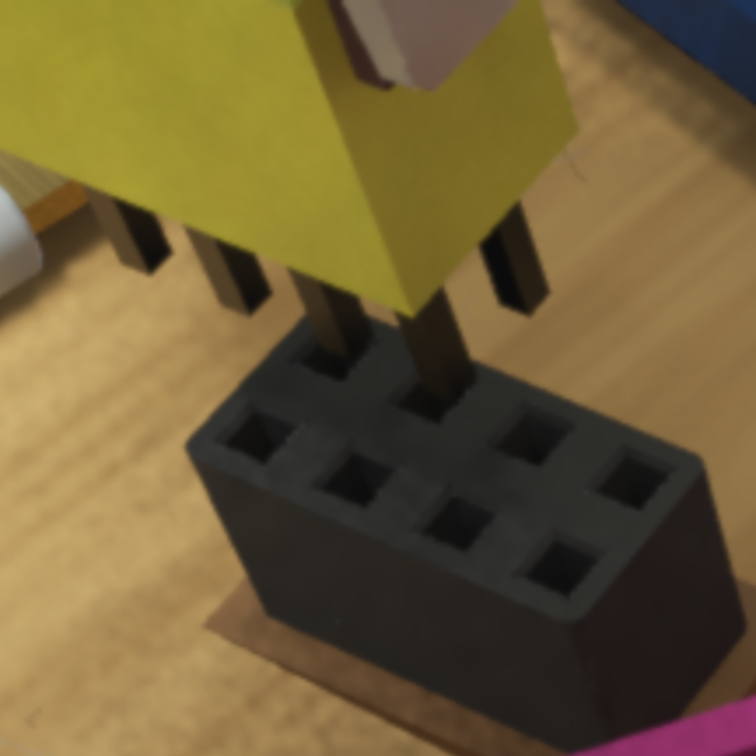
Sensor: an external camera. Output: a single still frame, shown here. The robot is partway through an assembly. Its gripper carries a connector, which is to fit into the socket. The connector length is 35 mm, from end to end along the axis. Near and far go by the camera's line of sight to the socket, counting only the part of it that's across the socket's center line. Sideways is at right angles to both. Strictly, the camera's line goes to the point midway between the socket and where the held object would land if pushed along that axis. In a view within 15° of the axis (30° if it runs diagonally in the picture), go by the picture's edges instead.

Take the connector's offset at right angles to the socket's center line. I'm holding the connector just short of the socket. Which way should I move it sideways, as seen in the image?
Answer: Right.
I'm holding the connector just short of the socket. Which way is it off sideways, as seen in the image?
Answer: Left.
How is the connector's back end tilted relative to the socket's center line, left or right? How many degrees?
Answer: Left, 1°
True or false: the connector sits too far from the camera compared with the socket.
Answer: True
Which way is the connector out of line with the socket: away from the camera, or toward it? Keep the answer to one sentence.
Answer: It is out of line away from the camera.
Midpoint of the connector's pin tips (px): [335, 278]
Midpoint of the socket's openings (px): [444, 454]
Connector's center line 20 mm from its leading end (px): [231, 31]
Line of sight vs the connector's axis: 48°
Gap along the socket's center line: 8 mm
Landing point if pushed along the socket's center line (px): [371, 370]
